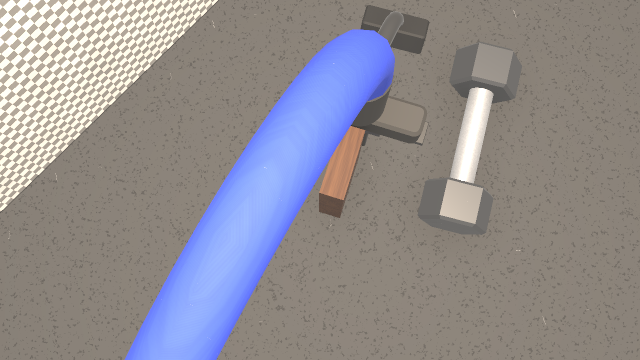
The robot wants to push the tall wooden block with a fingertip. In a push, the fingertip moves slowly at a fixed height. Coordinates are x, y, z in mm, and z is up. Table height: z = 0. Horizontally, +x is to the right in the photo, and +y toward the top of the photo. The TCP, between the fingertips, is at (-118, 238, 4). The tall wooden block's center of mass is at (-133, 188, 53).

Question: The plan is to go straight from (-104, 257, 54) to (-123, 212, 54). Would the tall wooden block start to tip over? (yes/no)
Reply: no
